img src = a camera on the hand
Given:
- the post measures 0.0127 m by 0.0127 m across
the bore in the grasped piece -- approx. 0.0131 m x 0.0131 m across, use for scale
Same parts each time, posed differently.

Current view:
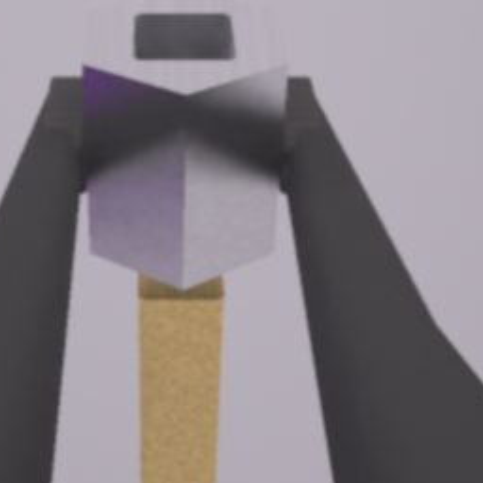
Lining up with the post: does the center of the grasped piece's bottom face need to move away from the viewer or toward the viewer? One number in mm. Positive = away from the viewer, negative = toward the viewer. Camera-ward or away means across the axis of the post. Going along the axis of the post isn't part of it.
0
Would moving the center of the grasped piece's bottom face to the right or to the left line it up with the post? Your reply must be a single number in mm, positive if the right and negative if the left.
0
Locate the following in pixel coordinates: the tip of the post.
(180, 270)
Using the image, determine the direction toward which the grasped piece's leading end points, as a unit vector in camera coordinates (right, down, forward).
[0.00, 0.87, 0.50]

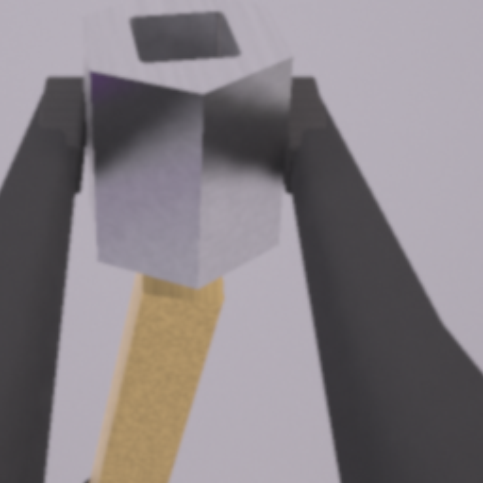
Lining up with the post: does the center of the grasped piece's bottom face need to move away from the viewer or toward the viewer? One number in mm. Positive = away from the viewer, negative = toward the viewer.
4
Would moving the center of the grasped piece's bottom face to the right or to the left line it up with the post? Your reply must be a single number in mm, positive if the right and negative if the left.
2
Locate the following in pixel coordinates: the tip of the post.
(182, 268)
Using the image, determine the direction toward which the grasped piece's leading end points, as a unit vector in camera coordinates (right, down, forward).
[0.00, 0.87, 0.50]

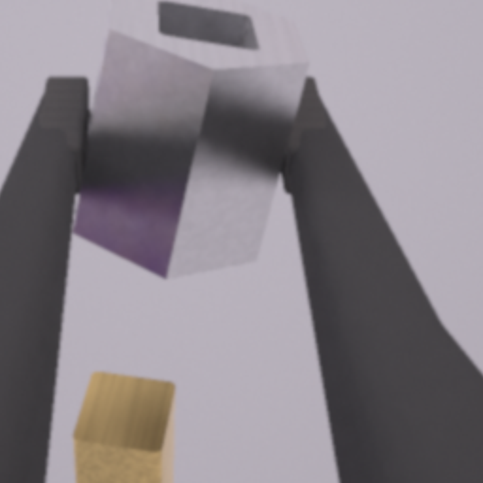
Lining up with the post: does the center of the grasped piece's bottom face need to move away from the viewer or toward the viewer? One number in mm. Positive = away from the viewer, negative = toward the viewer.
-14
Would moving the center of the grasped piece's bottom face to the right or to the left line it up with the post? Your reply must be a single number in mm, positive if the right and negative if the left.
-6
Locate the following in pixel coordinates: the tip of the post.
(125, 410)
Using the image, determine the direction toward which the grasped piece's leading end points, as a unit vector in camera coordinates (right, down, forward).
[-0.18, 0.90, 0.39]
